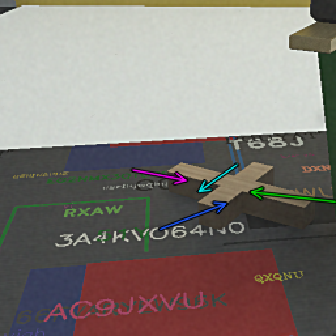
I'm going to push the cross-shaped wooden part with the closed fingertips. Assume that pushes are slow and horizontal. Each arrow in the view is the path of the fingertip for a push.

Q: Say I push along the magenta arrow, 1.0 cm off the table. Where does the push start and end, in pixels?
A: From [132, 170] to [185, 180]

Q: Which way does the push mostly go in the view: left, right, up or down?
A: right

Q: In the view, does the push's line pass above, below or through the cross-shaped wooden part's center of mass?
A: Through it

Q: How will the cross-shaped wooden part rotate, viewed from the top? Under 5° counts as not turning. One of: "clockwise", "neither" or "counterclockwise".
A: neither
